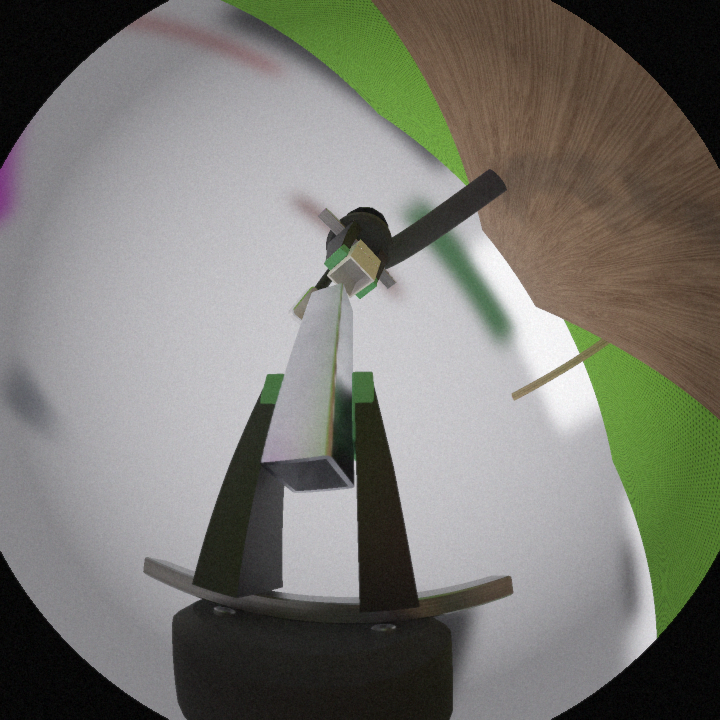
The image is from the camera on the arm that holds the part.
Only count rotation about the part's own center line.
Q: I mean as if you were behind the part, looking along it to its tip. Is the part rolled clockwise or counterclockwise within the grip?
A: Counterclockwise
